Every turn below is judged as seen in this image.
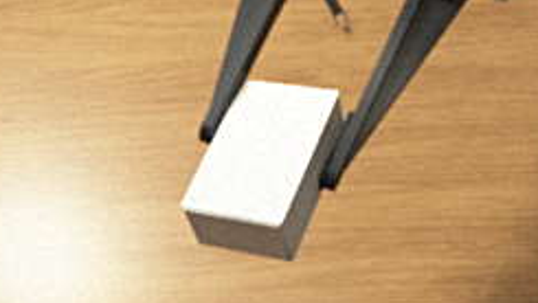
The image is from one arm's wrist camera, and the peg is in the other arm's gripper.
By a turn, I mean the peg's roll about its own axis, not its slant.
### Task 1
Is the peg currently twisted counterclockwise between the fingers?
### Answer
Yes
